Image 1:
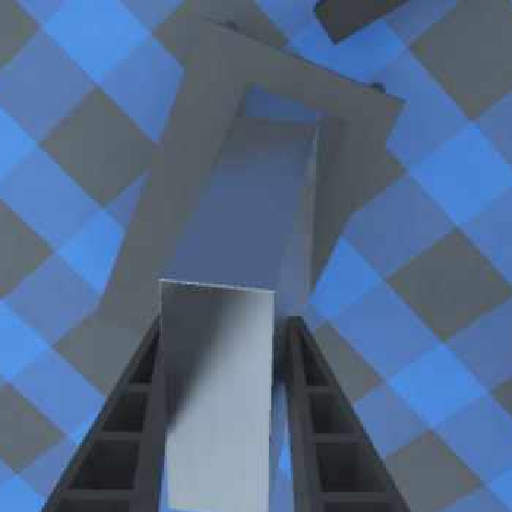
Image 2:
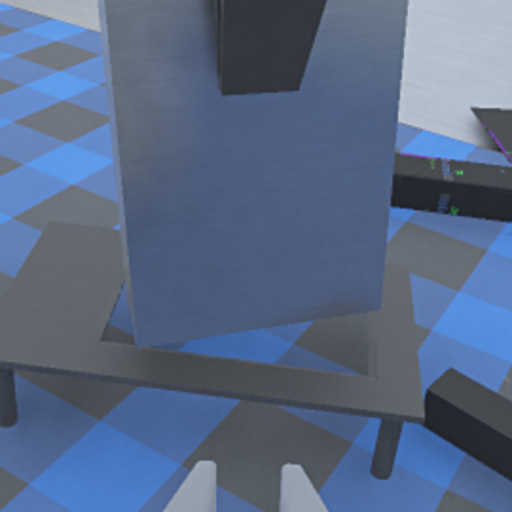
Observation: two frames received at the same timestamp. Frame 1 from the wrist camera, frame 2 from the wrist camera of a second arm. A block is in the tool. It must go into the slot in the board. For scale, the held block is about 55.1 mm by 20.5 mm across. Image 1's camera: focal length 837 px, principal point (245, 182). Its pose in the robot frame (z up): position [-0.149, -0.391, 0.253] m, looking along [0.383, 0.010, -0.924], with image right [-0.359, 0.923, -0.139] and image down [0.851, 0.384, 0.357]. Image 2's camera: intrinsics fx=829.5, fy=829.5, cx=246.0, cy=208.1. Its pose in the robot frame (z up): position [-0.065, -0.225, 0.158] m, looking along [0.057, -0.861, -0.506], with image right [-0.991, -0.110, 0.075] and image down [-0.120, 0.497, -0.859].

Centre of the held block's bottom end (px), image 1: (276, 213)
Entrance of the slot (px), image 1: (258, 200)
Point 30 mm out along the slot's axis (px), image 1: (243, 245)
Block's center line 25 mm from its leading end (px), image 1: (262, 259)
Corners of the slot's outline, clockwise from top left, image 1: (253, 85), (345, 124), (262, 304), (178, 270)
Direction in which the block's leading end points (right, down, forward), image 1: [0.17, -0.43, 0.89]
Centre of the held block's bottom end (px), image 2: (251, 302)
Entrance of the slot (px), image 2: (239, 318)
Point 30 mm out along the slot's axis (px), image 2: (249, 211)
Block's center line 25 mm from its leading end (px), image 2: (250, 207)
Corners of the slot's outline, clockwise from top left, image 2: (127, 270), (367, 301), (368, 372), (99, 337)
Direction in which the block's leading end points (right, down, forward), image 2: [0.01, 0.87, 0.50]
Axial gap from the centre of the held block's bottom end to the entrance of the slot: 9.4 mm
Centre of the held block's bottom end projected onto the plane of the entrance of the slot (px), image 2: (248, 334)
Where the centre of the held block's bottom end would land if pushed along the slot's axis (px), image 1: (279, 200)
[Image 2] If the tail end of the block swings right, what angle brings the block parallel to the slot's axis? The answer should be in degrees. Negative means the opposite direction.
4.8
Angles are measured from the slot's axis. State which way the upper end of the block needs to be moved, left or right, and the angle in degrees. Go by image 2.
Right, 4.8 degrees
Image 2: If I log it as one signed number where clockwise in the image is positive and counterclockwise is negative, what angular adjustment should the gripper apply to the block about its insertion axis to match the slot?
20.0°
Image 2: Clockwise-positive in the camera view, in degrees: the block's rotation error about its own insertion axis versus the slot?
-20.0°
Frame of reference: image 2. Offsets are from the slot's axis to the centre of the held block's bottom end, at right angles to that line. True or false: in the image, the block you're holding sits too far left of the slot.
False
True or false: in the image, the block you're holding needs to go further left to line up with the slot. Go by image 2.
True
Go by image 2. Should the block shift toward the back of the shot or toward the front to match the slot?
Toward the back
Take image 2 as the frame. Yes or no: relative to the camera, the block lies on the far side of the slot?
No
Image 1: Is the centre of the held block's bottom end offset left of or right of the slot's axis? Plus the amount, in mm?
5.8 mm right
